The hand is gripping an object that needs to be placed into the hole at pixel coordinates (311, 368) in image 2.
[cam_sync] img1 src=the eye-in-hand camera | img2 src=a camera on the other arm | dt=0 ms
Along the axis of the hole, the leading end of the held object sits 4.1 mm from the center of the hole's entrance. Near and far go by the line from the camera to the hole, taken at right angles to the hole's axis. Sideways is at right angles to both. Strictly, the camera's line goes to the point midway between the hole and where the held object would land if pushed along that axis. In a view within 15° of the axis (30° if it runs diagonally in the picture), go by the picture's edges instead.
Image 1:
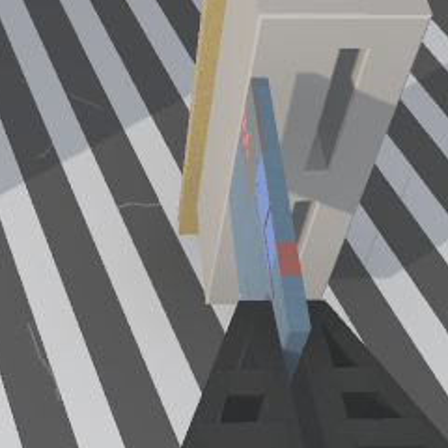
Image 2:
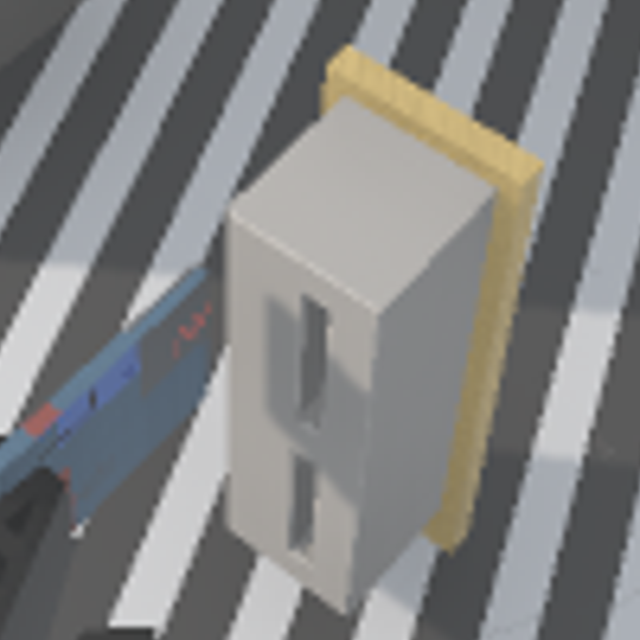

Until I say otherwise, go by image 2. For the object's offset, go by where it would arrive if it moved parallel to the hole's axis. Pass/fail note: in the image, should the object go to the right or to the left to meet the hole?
To the right

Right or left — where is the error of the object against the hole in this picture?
Left

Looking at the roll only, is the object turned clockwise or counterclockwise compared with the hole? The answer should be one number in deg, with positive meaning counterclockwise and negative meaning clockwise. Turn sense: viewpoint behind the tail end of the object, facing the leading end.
0
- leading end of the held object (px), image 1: (246, 140)
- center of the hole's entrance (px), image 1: (333, 116)
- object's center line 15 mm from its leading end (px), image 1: (260, 241)
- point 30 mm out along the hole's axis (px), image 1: (384, 329)
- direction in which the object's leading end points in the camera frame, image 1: [-0.03, -0.73, 0.68]
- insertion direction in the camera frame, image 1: [-0.04, -0.74, 0.68]
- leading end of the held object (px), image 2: (202, 331)
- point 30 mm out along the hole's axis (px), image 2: (129, 560)
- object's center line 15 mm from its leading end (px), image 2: (111, 420)
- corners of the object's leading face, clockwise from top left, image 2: (194, 262), (209, 273), (209, 394), (196, 384)
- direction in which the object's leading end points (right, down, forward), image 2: [0.64, -0.58, 0.51]
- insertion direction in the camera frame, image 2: [0.63, -0.59, 0.50]
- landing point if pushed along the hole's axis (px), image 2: (226, 307)
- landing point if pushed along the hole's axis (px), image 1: (242, 115)

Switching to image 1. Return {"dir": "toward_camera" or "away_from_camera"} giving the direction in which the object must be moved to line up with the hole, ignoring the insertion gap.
{"dir": "away_from_camera"}

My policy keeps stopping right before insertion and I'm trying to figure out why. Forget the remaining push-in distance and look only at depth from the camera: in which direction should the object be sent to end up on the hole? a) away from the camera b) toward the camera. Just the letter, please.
a
